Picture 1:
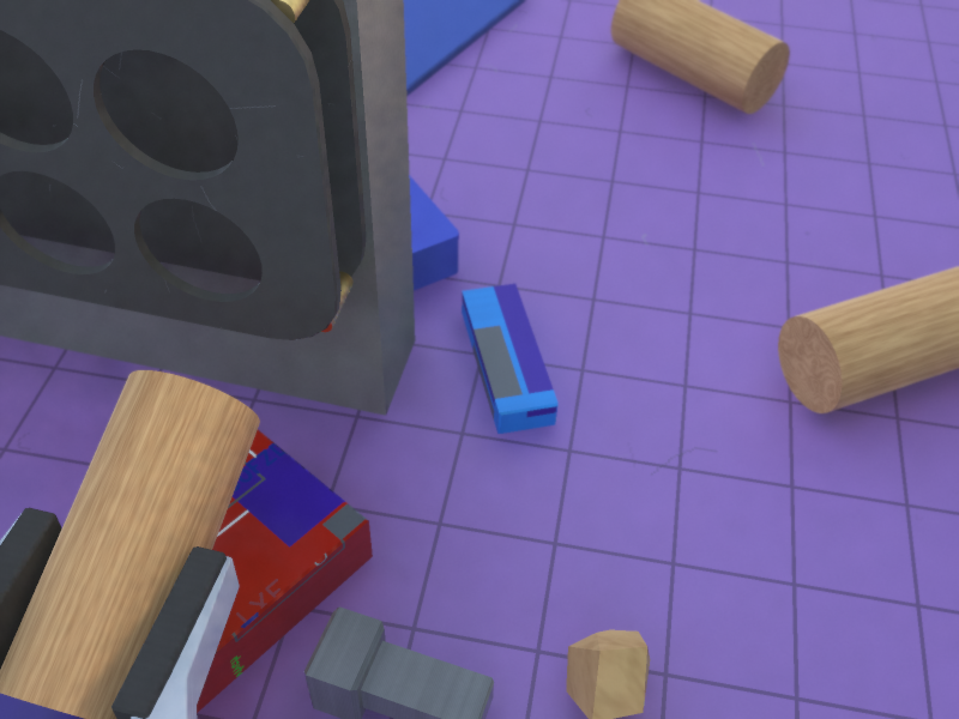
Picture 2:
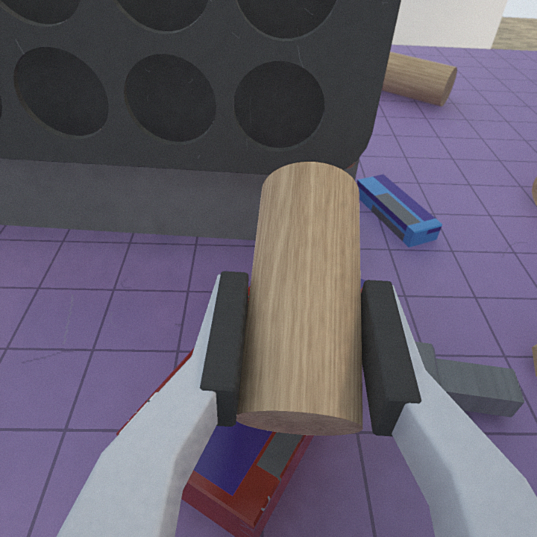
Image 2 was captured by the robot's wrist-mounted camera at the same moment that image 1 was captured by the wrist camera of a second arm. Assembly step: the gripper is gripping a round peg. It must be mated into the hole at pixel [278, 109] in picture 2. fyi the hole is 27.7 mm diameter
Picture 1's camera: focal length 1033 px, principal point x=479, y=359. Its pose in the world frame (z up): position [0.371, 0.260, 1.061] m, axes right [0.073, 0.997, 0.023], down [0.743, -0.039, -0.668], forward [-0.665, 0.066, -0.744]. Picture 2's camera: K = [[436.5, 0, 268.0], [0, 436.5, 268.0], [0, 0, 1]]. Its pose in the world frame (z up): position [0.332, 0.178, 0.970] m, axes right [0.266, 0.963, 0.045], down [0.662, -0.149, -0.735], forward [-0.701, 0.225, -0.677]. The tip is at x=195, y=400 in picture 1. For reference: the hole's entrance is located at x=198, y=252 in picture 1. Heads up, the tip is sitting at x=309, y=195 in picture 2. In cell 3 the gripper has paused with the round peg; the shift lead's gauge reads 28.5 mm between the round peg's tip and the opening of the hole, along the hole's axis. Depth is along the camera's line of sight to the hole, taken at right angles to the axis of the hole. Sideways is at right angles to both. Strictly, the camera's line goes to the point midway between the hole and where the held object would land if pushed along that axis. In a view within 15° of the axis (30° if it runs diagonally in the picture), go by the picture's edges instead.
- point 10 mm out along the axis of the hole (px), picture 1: x=177, y=285
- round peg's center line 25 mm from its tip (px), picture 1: x=145, y=522
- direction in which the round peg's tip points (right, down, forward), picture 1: [0.26, -0.89, 0.38]
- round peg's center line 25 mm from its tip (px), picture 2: x=305, y=276
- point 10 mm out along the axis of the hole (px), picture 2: x=278, y=123
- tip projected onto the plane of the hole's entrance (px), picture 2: x=307, y=146
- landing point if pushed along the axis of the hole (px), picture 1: x=250, y=300
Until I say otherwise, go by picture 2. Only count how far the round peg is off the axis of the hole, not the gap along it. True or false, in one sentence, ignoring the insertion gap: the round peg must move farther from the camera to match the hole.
False, it must not move farther from the camera.
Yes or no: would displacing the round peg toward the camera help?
Yes
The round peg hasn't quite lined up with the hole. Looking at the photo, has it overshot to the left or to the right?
It has overshot to the right.
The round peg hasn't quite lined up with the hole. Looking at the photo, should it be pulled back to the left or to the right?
It should be pulled back to the left.
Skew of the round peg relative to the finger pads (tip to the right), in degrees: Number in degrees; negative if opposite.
2
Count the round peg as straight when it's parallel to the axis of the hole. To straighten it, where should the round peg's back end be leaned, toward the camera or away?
It should be leaned toward the camera.
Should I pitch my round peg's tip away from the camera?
Yes.
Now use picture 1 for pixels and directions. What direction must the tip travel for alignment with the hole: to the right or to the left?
left
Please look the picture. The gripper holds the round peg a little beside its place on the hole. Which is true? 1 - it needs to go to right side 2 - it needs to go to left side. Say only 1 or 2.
2
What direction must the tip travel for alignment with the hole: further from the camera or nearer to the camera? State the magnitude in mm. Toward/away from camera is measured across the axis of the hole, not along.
nearer, 5.1 mm
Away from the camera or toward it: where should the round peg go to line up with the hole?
Toward it
